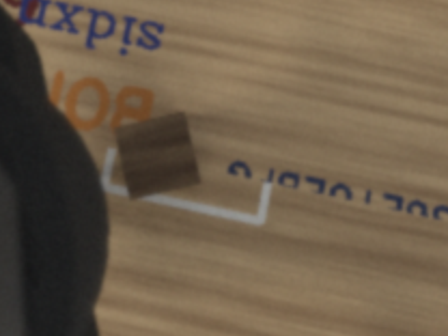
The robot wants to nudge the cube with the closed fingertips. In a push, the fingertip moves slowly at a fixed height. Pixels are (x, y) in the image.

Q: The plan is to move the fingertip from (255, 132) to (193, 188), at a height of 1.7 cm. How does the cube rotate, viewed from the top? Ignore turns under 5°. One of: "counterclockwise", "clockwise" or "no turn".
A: clockwise
